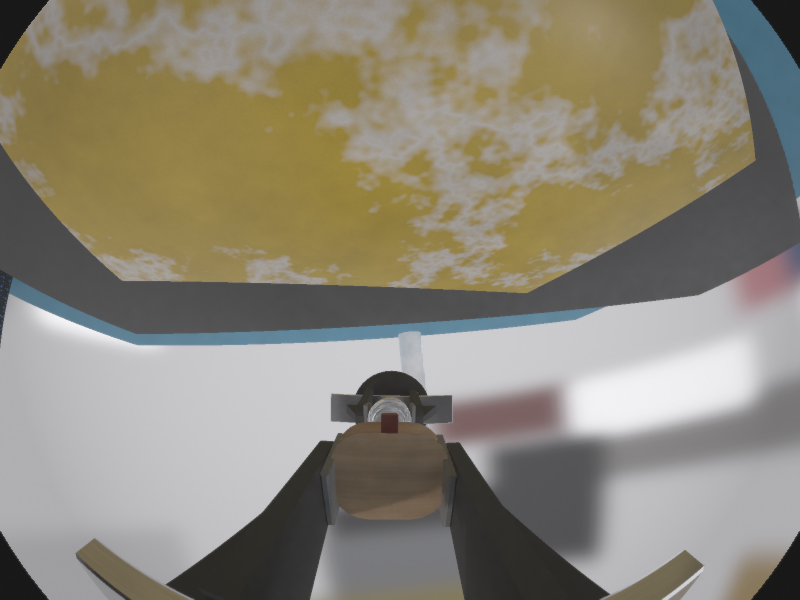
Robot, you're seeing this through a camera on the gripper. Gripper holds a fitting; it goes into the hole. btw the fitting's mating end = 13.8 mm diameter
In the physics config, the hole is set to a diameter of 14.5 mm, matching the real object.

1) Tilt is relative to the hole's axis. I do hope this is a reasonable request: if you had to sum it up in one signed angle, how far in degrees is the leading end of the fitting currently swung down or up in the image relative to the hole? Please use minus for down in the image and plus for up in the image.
+7°
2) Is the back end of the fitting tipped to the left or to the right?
right
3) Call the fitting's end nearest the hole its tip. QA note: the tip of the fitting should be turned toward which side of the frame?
Right
